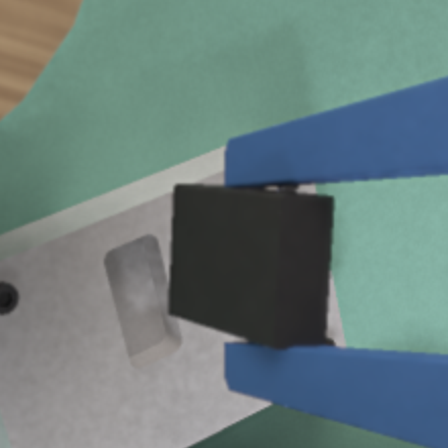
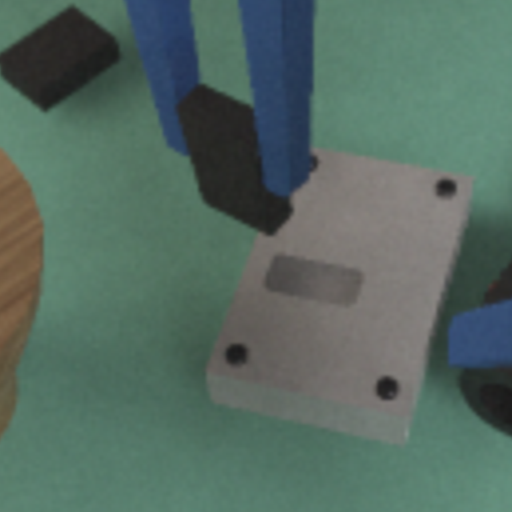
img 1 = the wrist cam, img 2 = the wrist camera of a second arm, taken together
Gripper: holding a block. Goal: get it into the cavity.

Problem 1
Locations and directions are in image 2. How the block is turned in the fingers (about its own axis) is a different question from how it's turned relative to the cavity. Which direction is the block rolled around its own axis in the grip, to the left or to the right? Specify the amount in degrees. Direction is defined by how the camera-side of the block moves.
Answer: 1° right
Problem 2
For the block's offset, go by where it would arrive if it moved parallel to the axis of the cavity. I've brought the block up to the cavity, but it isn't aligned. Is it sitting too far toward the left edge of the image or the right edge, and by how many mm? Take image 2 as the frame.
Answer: The left edge, 13 mm
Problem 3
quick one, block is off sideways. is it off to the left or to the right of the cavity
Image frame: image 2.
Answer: to the left
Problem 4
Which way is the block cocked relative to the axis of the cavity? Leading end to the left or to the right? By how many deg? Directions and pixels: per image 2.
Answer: 4° right
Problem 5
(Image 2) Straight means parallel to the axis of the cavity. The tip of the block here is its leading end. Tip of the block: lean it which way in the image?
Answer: Left
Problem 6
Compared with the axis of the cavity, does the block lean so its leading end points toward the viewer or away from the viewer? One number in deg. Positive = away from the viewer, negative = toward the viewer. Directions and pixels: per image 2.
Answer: -1
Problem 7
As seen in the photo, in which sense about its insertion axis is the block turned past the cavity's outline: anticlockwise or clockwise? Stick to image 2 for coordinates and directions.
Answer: clockwise
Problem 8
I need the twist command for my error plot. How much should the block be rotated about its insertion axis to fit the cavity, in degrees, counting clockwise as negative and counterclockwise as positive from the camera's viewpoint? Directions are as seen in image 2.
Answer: 20°
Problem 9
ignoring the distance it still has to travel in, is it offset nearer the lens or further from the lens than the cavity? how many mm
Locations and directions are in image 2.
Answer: further from the lens, 5 mm
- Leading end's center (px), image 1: (194, 249)
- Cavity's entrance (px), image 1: (144, 302)
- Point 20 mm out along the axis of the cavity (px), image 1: (211, 331)
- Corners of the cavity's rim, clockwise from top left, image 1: (101, 253), (155, 230), (184, 347), (132, 372)
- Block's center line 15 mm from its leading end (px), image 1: (252, 261)
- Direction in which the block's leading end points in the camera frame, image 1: [-0.42, -0.12, 0.90]
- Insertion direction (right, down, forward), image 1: [-0.45, -0.19, 0.87]
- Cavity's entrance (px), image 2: (313, 280)
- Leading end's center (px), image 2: (247, 206)
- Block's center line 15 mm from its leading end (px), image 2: (235, 155)
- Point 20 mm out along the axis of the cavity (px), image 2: (309, 221)
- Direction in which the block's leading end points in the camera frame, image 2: [0.12, 0.49, 0.86]
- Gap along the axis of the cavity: 21 mm
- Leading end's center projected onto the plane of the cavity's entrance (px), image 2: (256, 268)
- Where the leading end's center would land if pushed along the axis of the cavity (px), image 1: (124, 227)
